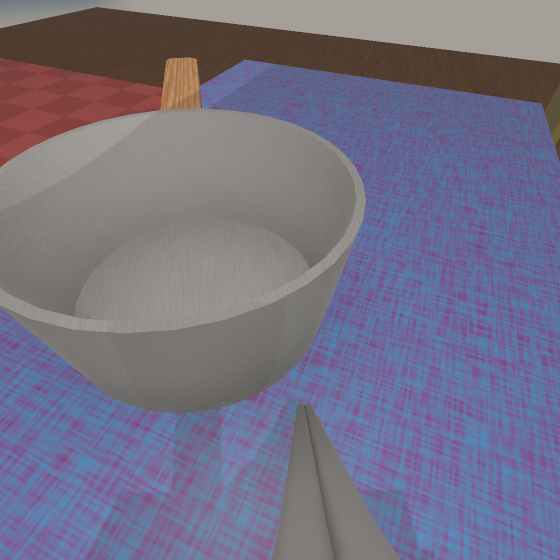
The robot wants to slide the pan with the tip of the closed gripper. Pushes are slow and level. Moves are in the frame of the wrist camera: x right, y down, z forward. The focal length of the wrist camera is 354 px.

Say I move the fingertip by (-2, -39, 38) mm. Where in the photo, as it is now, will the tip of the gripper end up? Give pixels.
(294, 300)

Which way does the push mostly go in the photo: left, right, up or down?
up

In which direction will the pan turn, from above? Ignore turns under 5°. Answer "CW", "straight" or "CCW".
CCW

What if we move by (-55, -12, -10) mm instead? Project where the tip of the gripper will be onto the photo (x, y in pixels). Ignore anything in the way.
(141, 389)

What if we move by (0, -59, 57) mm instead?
(296, 259)
